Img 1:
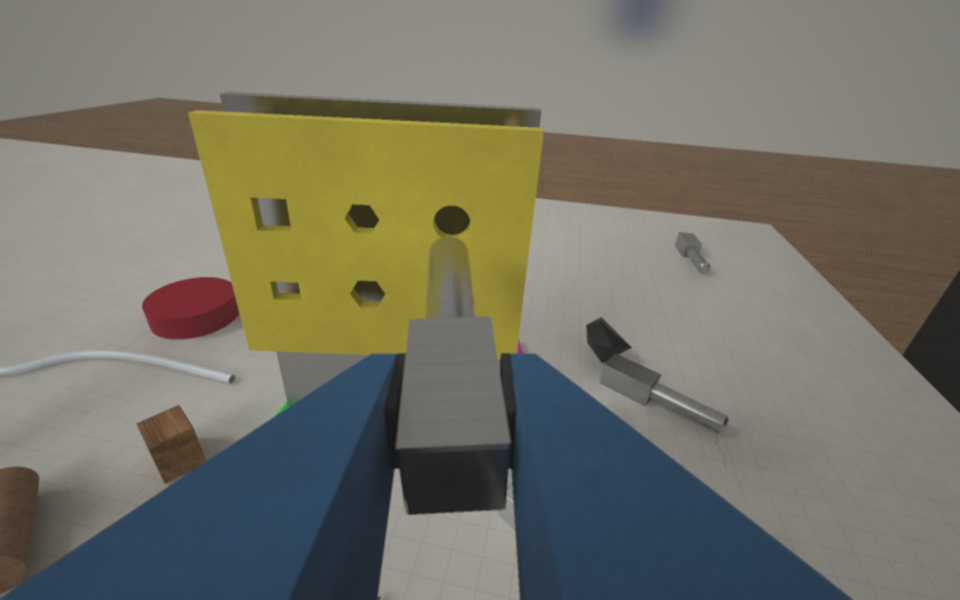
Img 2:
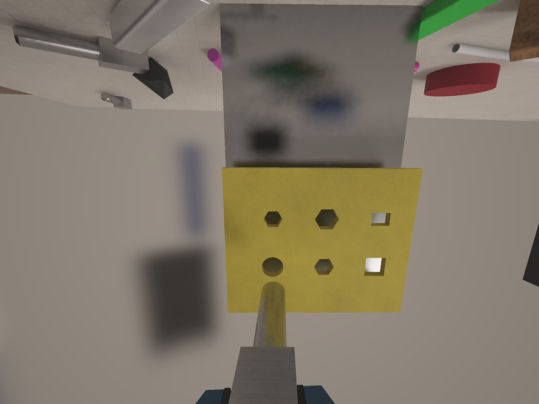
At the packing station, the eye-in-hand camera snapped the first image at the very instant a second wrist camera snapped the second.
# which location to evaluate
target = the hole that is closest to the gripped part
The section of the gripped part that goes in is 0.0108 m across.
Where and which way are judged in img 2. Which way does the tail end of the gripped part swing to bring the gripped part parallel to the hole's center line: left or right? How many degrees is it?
3° right
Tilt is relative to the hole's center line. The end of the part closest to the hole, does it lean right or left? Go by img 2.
It leans right.
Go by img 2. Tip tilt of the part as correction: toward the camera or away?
As correction, the tip should be tilted 3° toward the camera.
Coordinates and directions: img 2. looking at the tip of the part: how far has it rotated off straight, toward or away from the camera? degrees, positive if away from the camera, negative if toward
+3°
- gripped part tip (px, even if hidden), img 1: [448, 252]
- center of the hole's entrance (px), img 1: [451, 223]
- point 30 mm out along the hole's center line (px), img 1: [446, 267]
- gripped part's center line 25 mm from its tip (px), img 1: [450, 304]
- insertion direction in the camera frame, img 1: [0.00, -0.51, 0.86]
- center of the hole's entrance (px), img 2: [272, 267]
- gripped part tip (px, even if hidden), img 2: [273, 290]
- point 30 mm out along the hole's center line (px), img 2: [274, 303]
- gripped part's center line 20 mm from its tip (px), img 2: [271, 320]
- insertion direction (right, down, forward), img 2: [-0.01, -0.24, 0.97]
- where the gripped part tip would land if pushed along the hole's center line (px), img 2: [272, 267]
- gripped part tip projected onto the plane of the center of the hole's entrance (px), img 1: [451, 223]
